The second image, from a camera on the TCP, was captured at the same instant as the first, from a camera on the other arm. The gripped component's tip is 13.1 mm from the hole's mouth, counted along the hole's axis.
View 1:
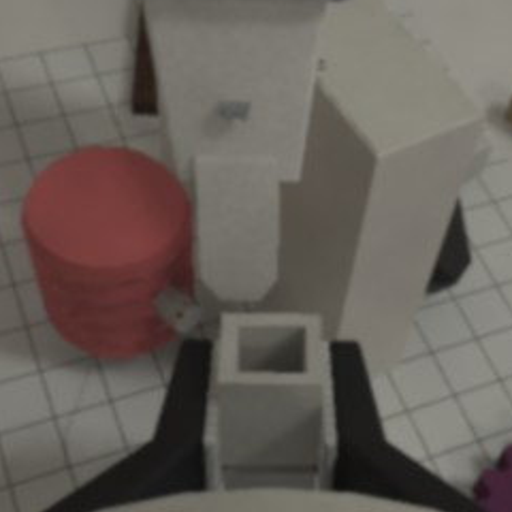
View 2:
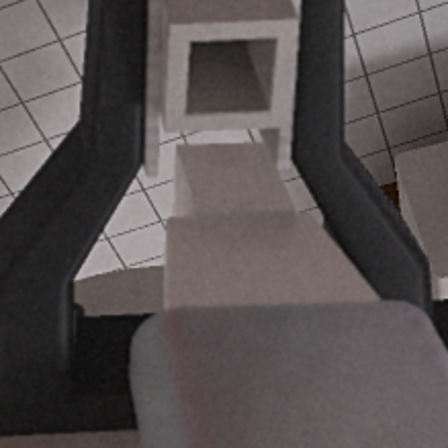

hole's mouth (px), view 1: (271, 347)
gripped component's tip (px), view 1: (241, 290)
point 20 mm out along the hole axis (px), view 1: (272, 234)
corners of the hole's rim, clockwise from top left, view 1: (237, 323), (305, 324), (306, 372), (235, 371)
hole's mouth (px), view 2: (230, 77)
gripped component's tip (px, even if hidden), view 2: (211, 165)
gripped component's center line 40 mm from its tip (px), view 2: (286, 373)
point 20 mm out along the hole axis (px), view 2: (262, 179)
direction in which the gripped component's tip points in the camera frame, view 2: [-0.03, -0.47, 0.88]
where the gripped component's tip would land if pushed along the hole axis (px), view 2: (194, 100)
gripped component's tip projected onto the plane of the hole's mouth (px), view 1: (242, 361)
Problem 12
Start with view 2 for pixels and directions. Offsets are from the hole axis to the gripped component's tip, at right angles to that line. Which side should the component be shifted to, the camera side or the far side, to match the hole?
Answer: The camera side, 1.7 mm.
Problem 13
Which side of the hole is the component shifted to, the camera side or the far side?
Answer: The far side, 1.7 mm.
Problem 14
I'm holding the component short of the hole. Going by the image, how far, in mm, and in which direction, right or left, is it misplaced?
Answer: 4.7 mm, left
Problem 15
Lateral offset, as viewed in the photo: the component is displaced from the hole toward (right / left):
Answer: Left
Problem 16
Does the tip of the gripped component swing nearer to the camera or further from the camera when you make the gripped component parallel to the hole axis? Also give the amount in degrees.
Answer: nearer, 9°
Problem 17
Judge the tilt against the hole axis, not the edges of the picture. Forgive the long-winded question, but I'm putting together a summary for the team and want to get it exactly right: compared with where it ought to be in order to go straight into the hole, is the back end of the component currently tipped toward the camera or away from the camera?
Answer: Toward
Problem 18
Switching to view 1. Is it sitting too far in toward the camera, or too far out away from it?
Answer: Too far in toward the camera
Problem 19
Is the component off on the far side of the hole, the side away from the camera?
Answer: No
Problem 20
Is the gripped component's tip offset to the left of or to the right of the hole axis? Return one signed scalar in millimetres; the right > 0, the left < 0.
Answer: -4.1
